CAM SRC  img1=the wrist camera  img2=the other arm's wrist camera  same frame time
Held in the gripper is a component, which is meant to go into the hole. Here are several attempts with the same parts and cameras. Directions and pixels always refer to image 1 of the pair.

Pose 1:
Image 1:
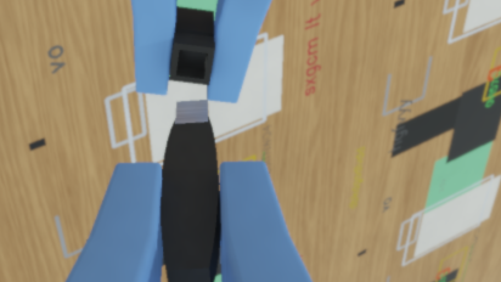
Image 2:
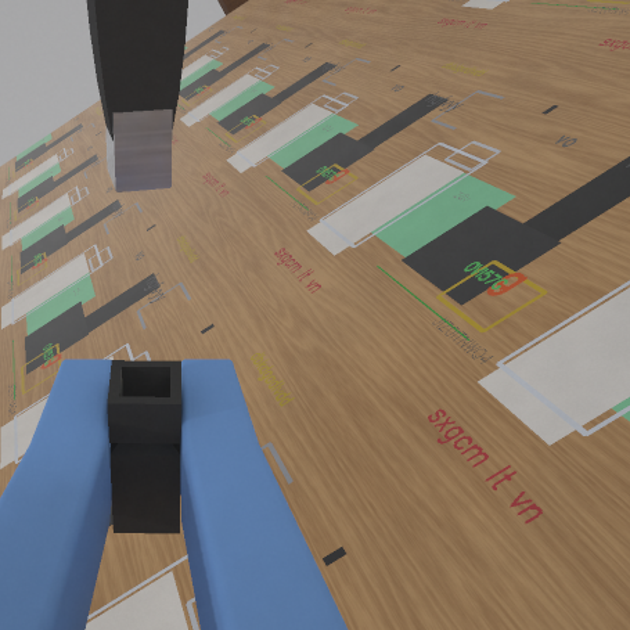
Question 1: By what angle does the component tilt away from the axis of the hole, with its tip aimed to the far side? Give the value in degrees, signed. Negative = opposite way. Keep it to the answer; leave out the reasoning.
-2
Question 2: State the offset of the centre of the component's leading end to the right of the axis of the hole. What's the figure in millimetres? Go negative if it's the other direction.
1
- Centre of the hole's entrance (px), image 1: (191, 64)

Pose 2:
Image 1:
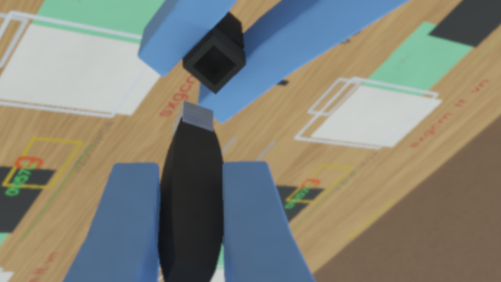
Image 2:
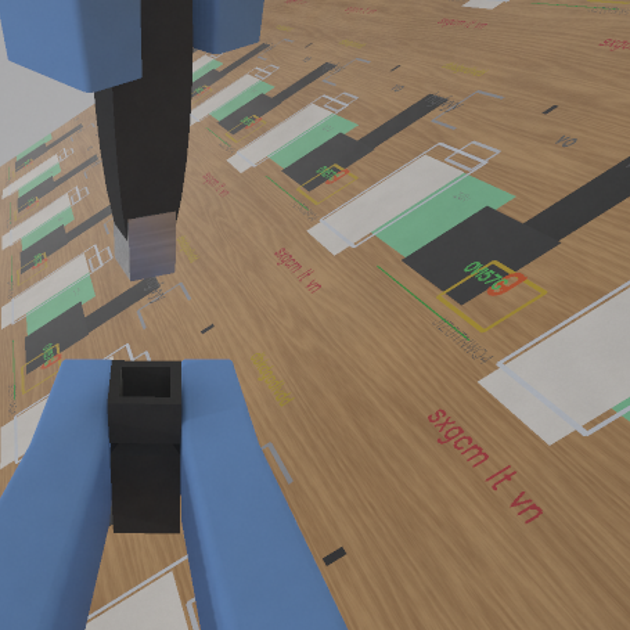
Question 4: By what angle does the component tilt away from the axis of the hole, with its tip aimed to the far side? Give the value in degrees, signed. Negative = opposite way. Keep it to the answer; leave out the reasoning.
0
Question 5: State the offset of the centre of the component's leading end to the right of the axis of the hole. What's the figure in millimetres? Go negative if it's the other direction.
-4
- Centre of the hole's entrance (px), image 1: (214, 65)

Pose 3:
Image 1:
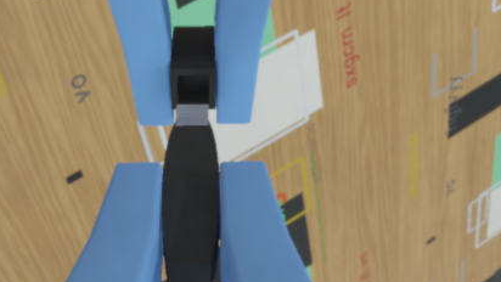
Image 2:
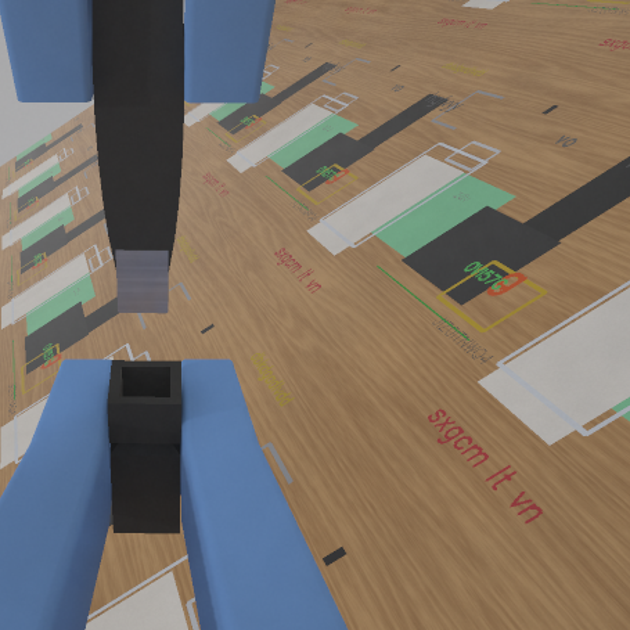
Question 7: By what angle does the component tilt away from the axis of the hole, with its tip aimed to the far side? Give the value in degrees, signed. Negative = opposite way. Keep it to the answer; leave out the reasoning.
0
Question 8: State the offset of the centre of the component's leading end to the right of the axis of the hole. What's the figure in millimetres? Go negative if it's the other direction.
0
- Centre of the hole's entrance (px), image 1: (193, 89)

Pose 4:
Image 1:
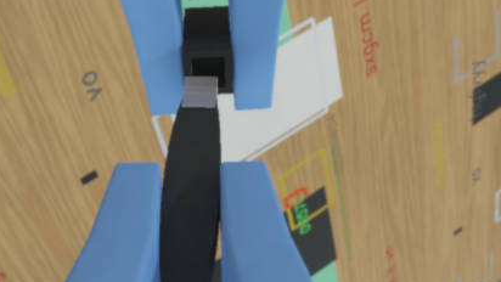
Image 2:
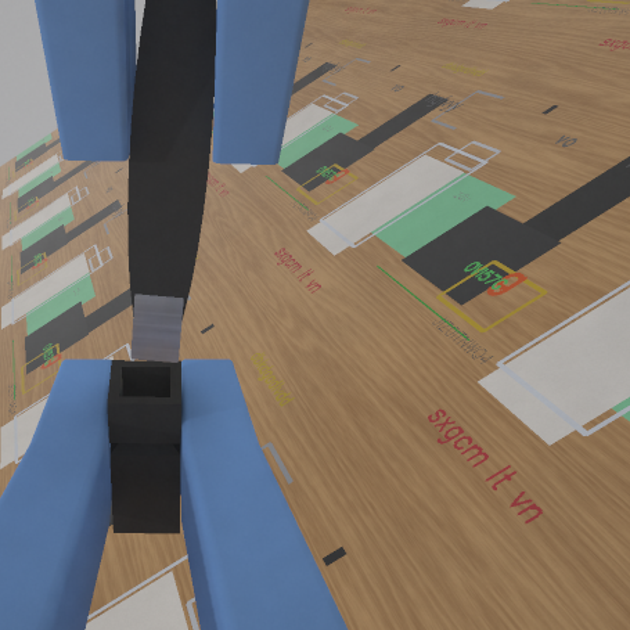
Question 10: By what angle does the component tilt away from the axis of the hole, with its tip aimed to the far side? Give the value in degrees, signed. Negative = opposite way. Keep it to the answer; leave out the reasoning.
-15
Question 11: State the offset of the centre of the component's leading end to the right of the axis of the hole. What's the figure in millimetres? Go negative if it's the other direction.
-1
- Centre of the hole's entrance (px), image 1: (208, 73)

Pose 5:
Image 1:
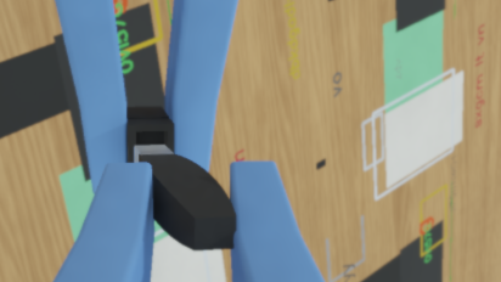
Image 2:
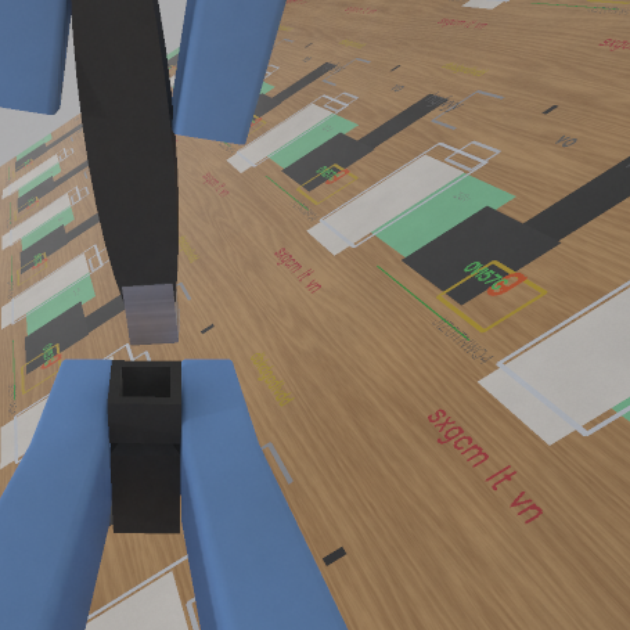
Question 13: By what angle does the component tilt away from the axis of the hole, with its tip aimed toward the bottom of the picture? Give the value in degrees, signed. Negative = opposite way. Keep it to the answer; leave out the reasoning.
0
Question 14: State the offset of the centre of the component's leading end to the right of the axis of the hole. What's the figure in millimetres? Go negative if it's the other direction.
-1
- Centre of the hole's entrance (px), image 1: (151, 146)
